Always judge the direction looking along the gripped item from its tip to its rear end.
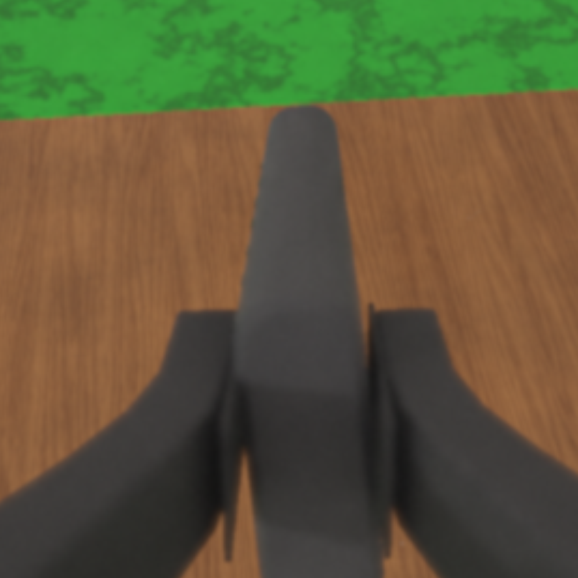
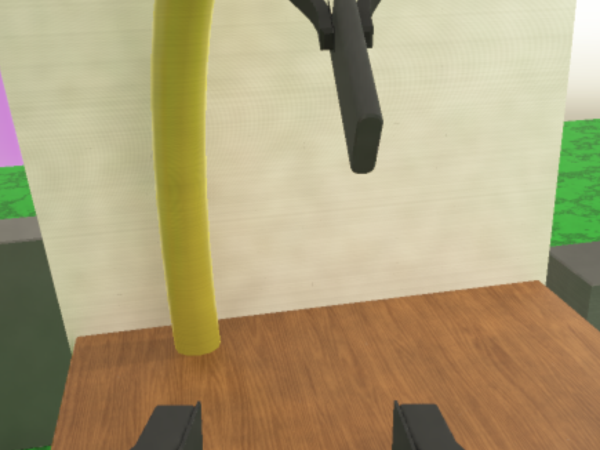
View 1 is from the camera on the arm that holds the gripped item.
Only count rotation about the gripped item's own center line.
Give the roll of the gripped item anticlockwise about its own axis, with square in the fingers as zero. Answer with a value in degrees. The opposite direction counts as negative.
-5
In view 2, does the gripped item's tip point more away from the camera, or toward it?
Toward
